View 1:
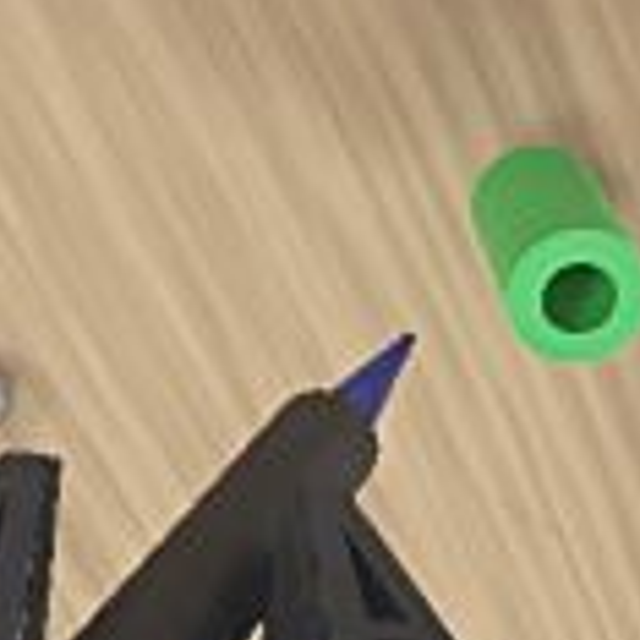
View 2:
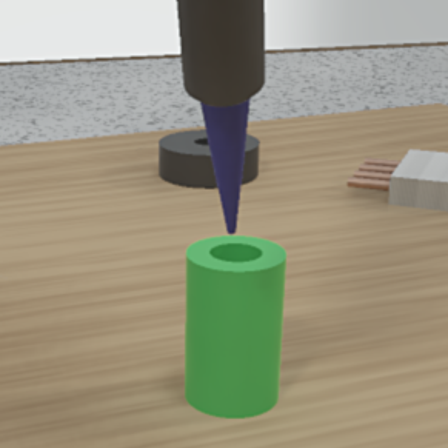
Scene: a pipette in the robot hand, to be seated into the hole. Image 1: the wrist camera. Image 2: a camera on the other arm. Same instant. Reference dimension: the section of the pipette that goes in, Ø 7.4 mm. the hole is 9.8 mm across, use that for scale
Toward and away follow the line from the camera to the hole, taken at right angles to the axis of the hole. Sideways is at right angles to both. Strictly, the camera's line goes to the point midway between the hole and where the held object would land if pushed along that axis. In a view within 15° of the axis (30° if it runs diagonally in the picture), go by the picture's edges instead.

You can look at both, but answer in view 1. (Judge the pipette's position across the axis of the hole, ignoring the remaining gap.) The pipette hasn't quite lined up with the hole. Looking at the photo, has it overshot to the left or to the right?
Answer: It has overshot to the left.
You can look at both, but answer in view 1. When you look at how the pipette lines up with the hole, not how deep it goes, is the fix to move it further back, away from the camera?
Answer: Yes
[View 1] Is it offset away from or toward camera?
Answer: Toward
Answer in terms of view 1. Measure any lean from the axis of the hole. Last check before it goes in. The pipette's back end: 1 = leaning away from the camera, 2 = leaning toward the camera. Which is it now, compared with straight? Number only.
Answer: 2
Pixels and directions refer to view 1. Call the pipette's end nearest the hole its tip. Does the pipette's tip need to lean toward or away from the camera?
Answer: It needs to lean toward the camera.
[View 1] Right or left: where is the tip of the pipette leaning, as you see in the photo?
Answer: right
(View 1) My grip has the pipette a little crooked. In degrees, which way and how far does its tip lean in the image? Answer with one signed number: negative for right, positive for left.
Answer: -21°
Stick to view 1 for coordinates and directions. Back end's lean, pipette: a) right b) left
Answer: b
